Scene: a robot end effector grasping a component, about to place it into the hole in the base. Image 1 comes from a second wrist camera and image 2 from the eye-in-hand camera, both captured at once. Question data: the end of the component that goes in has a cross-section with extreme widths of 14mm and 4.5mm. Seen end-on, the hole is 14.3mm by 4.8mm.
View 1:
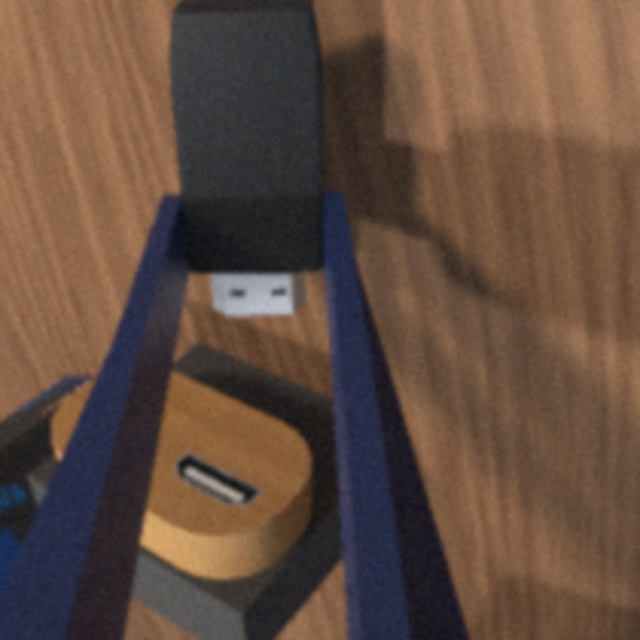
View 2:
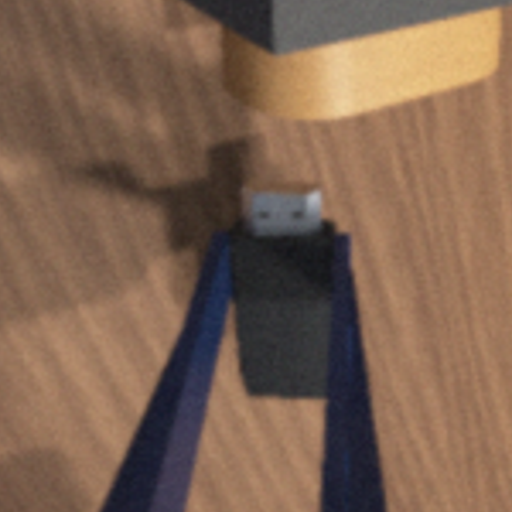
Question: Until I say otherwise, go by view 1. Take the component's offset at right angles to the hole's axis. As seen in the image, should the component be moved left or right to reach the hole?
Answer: Left
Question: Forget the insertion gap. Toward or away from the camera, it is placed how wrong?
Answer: Too far away from the camera
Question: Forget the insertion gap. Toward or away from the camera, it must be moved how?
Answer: Toward the camera
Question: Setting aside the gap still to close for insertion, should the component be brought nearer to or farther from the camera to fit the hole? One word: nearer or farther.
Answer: nearer
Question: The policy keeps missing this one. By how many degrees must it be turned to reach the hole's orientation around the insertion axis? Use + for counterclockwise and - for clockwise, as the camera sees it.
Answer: -34°
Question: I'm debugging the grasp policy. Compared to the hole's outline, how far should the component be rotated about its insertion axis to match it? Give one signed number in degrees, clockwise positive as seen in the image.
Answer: 34°
